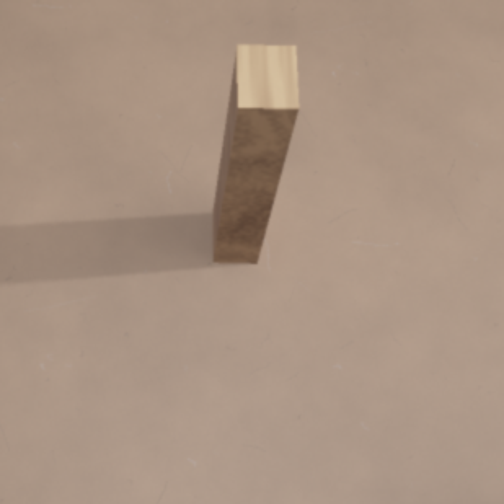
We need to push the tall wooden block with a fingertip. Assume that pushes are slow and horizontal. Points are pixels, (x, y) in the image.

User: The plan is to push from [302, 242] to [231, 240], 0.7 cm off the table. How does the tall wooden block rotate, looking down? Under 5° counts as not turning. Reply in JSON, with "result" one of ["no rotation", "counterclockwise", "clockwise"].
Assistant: {"result": "clockwise"}
